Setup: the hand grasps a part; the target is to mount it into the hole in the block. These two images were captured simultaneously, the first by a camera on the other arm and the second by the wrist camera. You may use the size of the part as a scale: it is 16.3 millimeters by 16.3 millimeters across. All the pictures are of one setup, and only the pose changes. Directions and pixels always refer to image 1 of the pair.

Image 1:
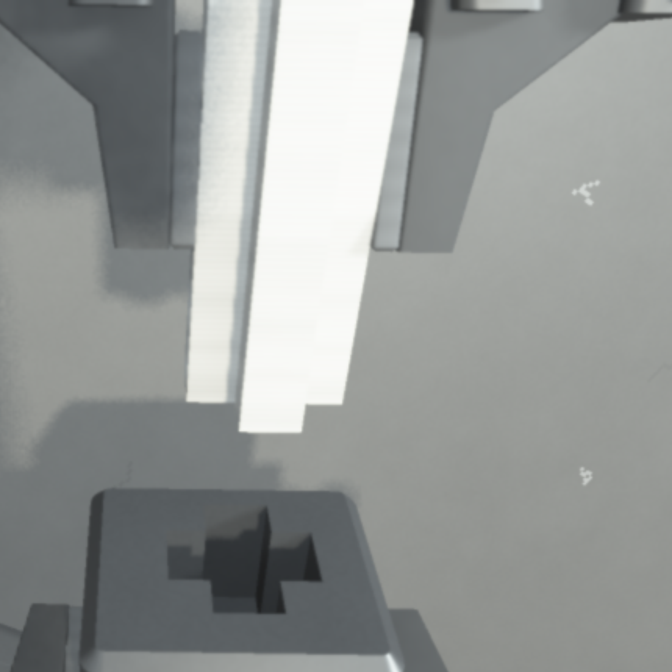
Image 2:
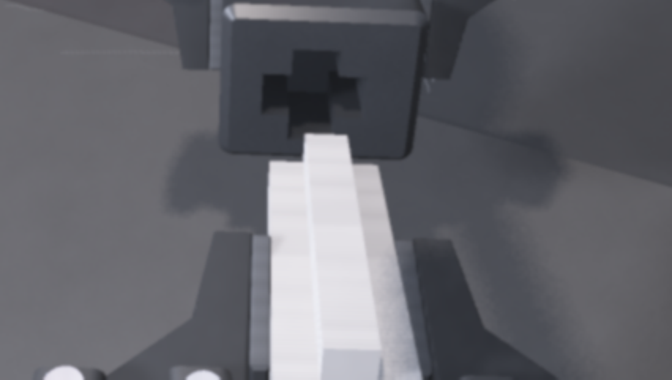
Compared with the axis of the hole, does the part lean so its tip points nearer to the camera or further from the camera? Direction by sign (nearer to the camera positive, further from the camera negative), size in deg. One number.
0

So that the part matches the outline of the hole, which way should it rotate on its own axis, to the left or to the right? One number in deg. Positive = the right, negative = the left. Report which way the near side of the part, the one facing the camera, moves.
0

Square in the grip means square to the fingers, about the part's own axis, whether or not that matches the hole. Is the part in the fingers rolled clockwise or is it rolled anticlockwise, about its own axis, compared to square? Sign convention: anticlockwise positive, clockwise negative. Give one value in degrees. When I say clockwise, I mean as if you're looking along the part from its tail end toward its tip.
0
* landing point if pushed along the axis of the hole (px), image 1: (242, 555)

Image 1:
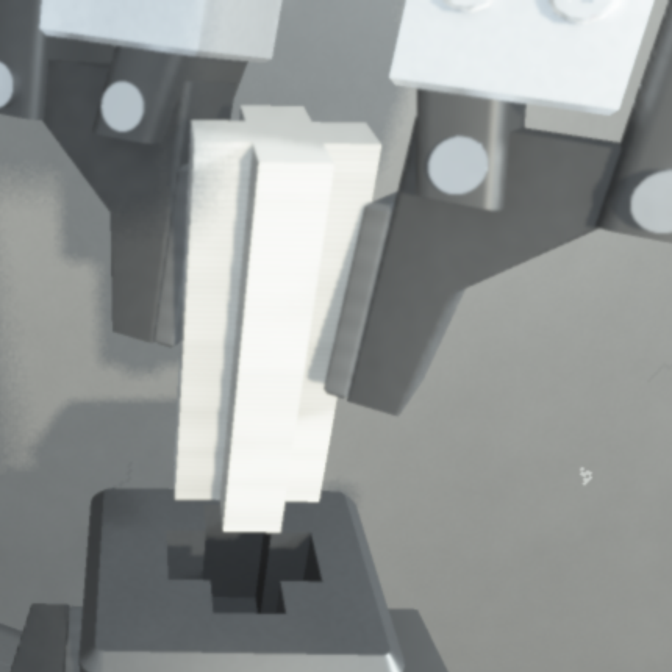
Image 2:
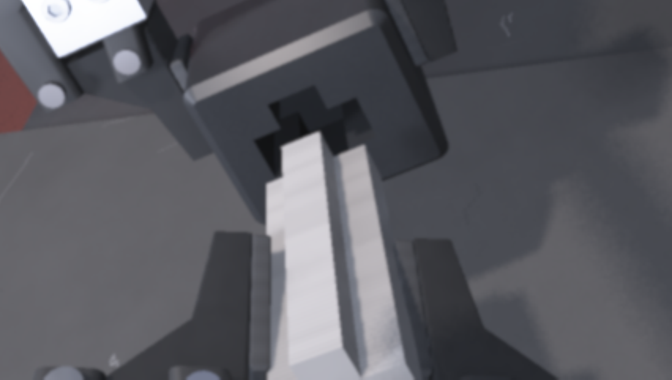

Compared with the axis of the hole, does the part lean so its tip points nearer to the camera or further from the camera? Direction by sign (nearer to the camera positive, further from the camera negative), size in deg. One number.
0

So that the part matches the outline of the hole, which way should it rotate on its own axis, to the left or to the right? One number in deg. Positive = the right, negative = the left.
0

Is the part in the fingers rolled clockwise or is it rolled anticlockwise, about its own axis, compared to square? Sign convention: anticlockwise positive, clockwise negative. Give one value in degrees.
29
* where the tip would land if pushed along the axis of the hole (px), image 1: (236, 555)

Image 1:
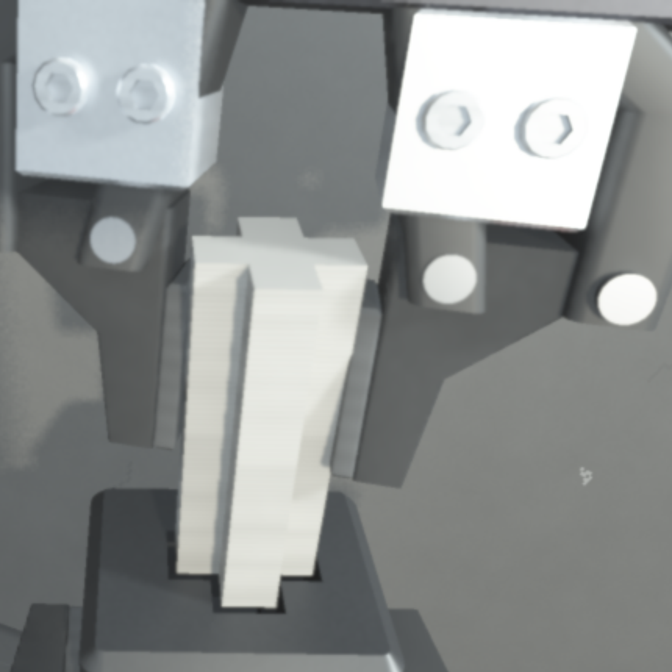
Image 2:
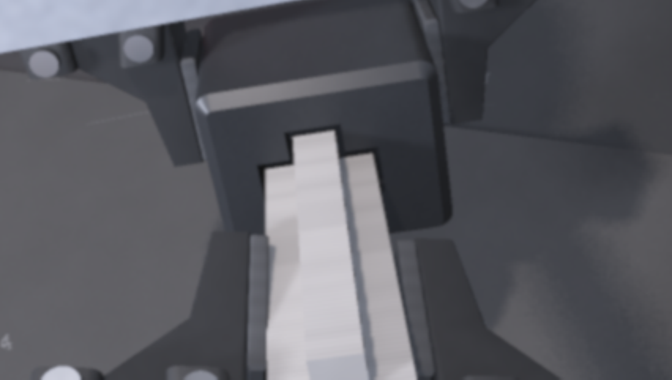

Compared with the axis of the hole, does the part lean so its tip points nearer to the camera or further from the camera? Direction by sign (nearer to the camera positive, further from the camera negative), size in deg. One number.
0

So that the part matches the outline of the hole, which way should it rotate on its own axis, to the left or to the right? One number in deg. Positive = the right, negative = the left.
0

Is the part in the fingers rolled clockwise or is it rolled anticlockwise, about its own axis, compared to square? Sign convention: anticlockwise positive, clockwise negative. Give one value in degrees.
13
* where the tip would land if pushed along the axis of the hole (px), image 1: (241, 556)

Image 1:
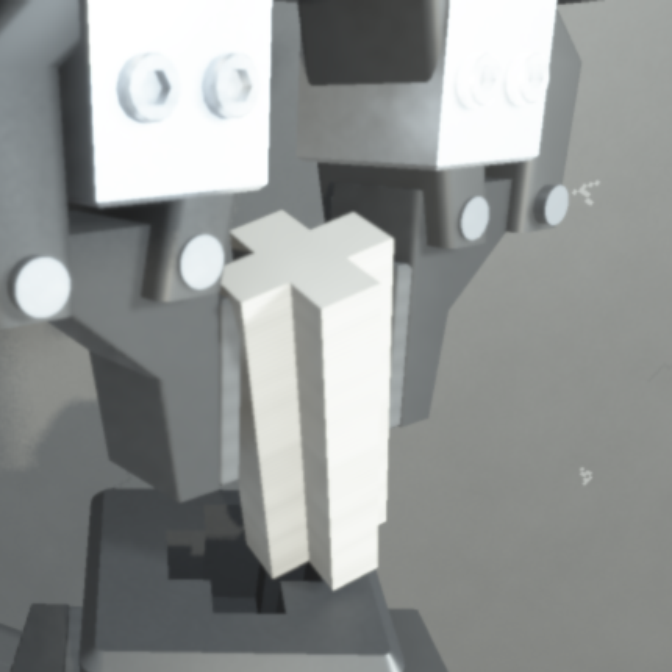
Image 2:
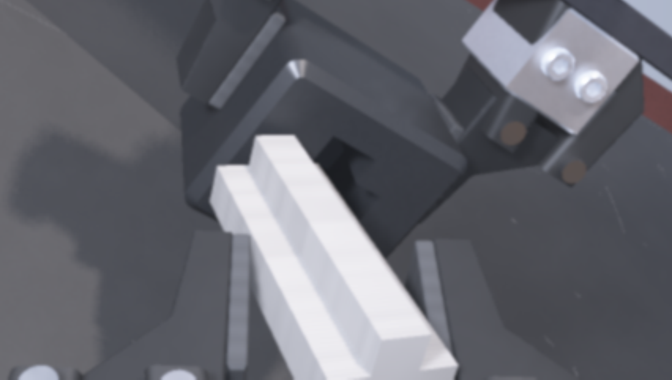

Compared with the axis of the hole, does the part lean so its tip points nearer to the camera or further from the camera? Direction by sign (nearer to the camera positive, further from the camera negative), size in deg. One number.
-10

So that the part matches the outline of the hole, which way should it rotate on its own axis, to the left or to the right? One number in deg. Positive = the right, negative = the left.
-24

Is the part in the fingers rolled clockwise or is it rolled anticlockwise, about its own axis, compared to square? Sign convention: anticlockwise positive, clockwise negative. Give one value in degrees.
-9
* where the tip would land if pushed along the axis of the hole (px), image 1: (313, 544)
